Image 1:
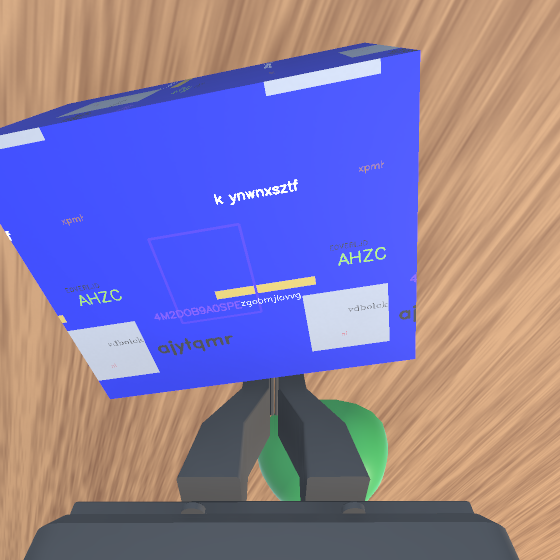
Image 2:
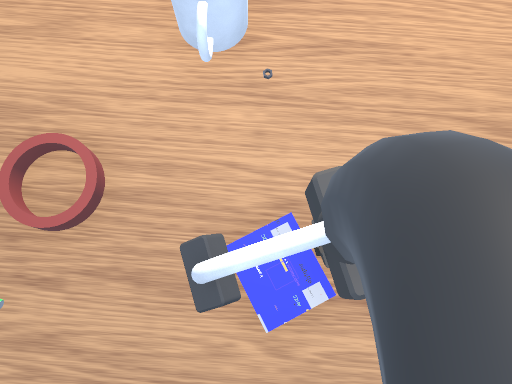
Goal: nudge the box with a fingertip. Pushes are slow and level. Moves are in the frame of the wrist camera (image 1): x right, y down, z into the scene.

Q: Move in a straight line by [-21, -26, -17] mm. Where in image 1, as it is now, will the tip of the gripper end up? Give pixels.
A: [205, 286]

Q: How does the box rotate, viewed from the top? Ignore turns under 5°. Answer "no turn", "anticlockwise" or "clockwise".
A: clockwise
